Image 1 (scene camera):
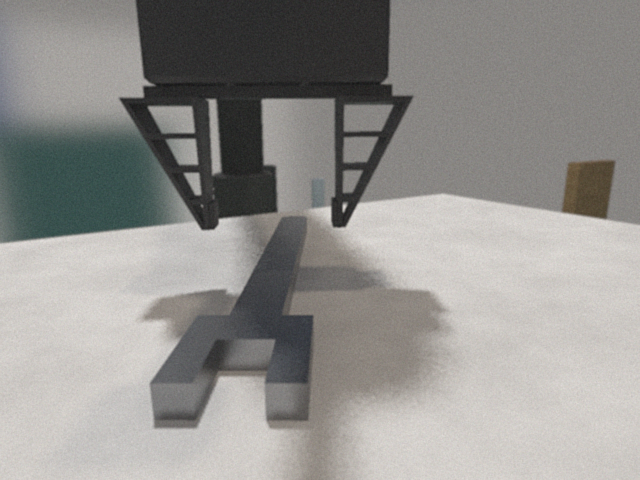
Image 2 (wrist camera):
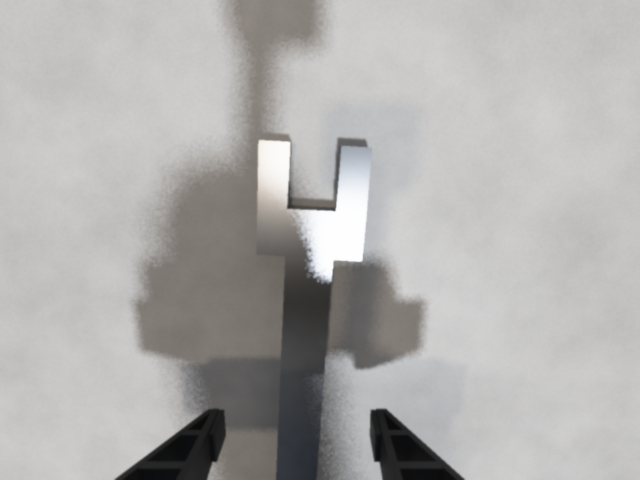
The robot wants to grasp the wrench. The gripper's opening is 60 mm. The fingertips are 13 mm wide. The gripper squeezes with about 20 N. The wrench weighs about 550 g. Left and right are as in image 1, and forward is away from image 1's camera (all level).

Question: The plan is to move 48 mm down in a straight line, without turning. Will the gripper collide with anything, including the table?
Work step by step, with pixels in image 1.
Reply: Path of the gripper's tip: (274, 226) to (277, 312)
Height above the table: 33 mm to -15 mm
After 34 mm, a finger hits the table at (215, 292).
Answer: Yes
